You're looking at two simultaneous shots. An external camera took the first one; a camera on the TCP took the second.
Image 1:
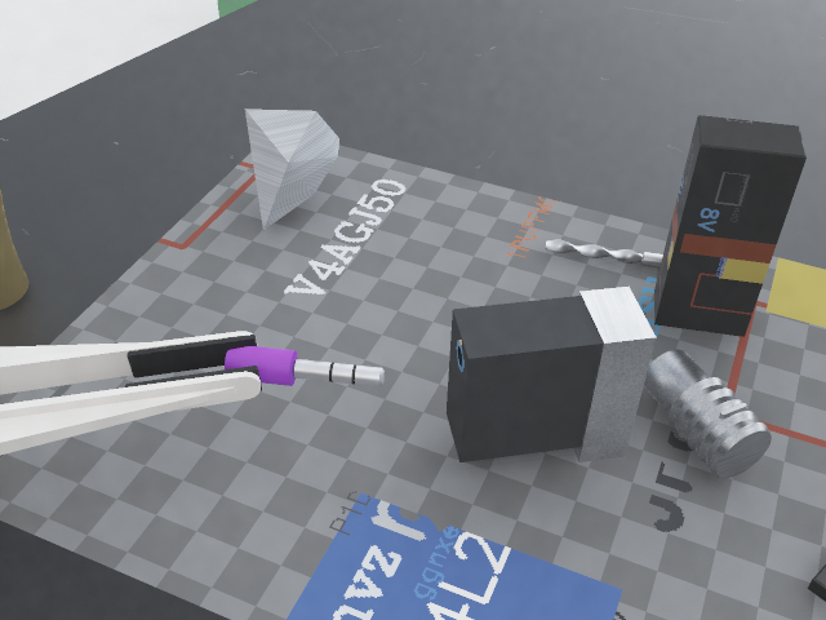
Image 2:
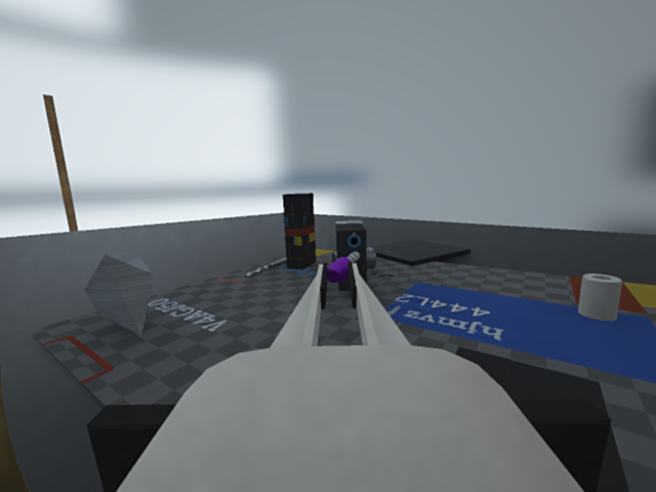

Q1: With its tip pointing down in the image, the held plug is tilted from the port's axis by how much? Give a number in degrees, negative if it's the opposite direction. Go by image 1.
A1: 12
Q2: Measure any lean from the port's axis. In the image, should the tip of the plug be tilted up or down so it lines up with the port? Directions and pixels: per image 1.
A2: up
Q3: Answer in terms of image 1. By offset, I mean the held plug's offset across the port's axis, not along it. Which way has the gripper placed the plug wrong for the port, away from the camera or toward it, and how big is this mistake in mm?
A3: Away from the camera, 5 mm.
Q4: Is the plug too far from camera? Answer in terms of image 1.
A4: Yes
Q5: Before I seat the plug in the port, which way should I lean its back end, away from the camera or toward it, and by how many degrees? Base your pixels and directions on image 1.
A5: Toward the camera, by 13 degrees.
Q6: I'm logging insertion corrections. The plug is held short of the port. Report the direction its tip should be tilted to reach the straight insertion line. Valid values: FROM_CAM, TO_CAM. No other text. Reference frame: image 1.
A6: FROM_CAM
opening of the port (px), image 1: (460, 356)
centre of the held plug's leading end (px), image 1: (383, 377)
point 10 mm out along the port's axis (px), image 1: (430, 359)
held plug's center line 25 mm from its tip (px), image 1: (308, 369)
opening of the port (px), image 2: (354, 240)
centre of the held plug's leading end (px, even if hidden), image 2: (355, 255)
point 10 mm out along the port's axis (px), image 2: (354, 243)
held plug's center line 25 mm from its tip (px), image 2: (346, 264)
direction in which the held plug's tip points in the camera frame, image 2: [0.33, -0.20, 0.92]
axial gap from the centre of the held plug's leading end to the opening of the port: 25 mm
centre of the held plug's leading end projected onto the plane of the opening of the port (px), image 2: (353, 248)
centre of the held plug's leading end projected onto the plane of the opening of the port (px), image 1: (458, 368)
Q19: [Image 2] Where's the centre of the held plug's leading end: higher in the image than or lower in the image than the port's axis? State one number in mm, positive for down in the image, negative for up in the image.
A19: 6
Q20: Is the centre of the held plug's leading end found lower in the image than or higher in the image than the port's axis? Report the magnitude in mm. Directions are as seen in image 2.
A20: 6 mm lower
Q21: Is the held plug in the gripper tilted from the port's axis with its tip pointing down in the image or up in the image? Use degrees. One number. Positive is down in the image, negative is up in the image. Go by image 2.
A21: -1
